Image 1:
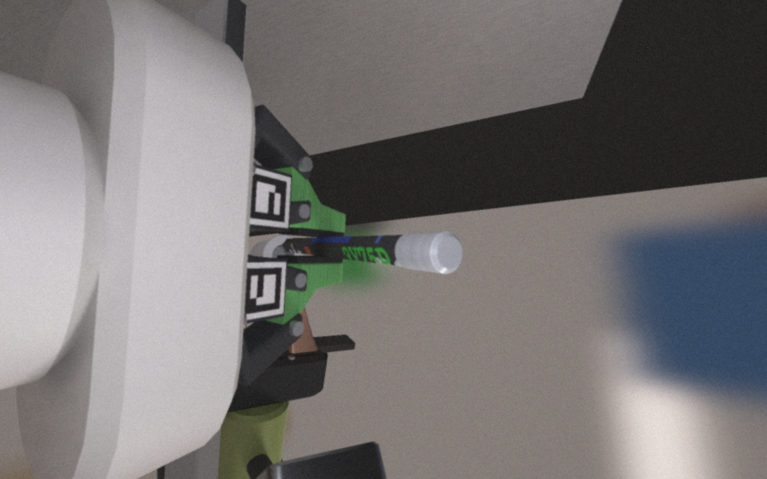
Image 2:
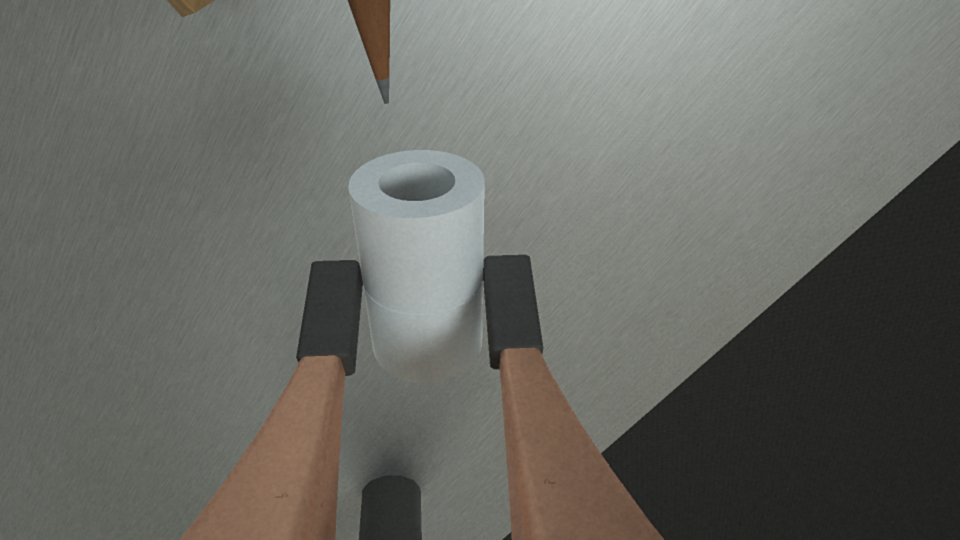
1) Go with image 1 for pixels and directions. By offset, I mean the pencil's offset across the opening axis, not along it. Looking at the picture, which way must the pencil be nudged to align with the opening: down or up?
Down

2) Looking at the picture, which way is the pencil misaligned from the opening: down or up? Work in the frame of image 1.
Up

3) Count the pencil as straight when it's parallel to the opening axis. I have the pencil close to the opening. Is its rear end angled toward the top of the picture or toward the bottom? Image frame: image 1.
Bottom

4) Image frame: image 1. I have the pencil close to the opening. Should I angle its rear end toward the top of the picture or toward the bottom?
Top

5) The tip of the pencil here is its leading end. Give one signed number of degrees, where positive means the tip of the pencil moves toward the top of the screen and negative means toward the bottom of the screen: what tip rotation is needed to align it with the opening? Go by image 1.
-3

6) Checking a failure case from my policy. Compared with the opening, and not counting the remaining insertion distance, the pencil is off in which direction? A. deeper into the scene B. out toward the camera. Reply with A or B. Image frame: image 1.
B

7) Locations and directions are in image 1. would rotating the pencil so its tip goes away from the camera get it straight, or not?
no

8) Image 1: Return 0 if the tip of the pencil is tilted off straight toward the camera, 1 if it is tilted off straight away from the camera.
1
